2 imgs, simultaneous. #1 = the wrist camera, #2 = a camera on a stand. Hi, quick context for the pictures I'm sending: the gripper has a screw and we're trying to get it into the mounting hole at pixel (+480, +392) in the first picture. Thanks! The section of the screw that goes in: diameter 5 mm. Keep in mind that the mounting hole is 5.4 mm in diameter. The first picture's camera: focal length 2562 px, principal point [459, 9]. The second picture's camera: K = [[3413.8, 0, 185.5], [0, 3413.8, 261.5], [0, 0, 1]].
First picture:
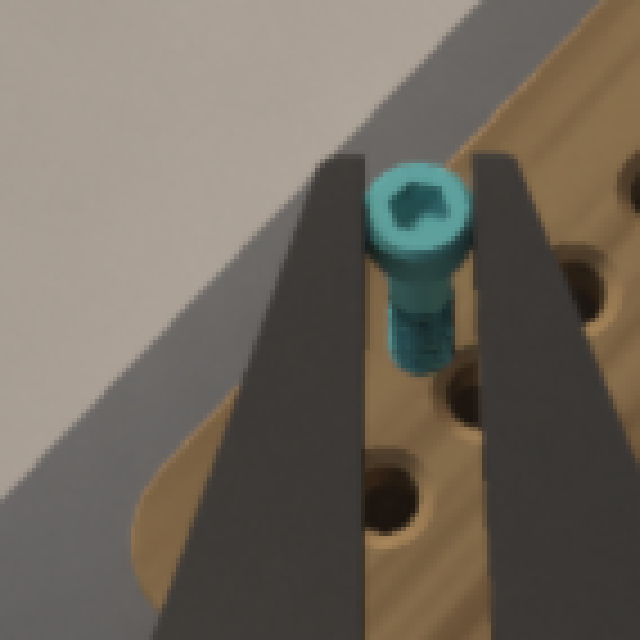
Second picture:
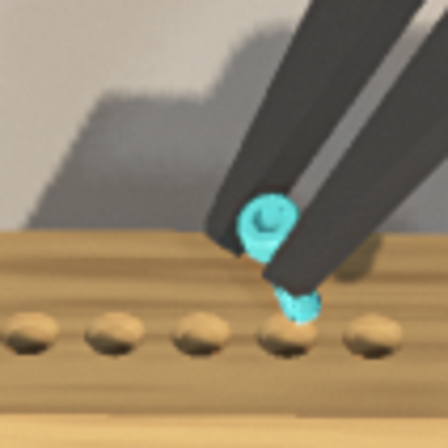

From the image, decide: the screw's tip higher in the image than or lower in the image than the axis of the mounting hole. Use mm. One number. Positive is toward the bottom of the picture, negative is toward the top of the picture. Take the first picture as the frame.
-1.6

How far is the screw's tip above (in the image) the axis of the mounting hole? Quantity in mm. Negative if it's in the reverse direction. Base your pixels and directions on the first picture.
1.6

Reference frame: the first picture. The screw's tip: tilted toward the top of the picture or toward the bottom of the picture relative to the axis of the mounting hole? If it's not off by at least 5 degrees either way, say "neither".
down
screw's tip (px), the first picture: [421, 348]
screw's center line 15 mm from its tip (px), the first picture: [419, 244]
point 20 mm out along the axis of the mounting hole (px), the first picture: [482, 341]
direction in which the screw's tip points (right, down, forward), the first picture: [0.00, 0.59, 0.81]
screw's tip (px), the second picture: [303, 307]
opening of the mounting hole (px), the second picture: [286, 336]
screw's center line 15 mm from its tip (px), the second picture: [277, 240]
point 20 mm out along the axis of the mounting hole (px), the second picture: [289, 222]
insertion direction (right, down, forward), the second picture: [0.01, 0.71, 0.70]
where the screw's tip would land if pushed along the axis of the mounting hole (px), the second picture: [301, 361]
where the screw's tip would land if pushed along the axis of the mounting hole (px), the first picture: [423, 372]

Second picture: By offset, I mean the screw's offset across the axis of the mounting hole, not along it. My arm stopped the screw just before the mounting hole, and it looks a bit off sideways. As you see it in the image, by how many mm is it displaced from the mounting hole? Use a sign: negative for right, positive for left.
-1.9 mm

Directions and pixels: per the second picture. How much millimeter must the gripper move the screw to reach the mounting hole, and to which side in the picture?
1.9 mm to the left
